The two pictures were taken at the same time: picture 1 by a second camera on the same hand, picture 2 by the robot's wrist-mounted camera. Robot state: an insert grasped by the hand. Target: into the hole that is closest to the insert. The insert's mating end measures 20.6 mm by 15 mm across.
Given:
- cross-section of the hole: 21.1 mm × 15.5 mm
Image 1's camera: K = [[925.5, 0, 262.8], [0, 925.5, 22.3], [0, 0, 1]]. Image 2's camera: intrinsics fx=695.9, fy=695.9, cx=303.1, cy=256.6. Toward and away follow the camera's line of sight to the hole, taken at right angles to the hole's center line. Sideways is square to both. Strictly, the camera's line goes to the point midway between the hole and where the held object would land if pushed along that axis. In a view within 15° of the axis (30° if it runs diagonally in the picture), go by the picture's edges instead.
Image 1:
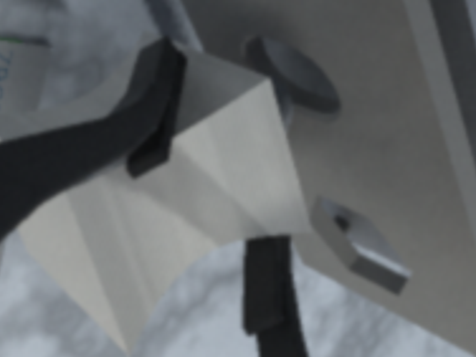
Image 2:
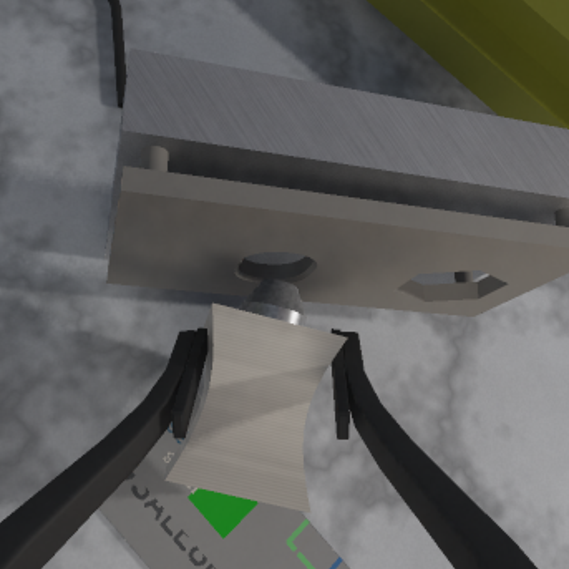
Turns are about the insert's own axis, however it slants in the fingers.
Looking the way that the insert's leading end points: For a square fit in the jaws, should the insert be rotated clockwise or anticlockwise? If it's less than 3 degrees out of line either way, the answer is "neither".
anticlockwise
